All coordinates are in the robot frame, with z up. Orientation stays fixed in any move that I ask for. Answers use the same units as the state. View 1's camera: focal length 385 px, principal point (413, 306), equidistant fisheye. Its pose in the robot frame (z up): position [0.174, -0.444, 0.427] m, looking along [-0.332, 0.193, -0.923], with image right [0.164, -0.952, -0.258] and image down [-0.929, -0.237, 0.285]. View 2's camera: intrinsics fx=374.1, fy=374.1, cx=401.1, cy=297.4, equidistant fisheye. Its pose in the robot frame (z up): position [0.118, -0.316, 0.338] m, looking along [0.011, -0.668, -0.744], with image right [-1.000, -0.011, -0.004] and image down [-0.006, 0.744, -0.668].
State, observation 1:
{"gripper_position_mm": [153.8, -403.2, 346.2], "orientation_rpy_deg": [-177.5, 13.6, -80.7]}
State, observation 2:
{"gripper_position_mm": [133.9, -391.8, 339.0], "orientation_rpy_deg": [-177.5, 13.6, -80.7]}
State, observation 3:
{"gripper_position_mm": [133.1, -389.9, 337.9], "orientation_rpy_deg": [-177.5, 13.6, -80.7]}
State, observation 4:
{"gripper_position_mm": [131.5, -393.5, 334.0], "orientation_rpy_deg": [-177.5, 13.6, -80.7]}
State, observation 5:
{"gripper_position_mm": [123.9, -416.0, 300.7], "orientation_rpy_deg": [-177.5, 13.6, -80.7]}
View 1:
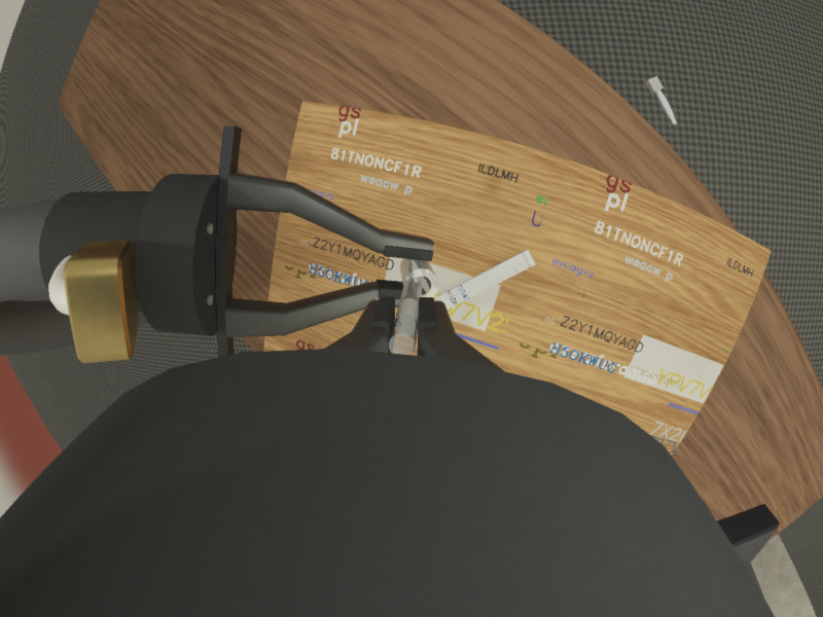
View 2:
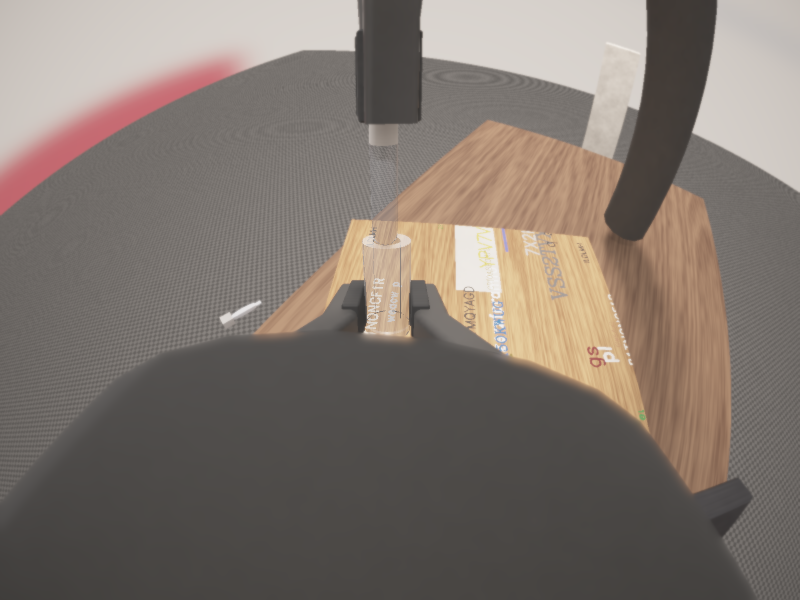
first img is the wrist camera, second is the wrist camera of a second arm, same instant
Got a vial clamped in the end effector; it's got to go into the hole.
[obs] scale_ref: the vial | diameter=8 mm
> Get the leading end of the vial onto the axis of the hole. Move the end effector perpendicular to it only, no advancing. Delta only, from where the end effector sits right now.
[-0.3, -3.6, -1.3]
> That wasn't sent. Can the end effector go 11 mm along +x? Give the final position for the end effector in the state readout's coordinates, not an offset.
[134.9, -416.0, 300.7]
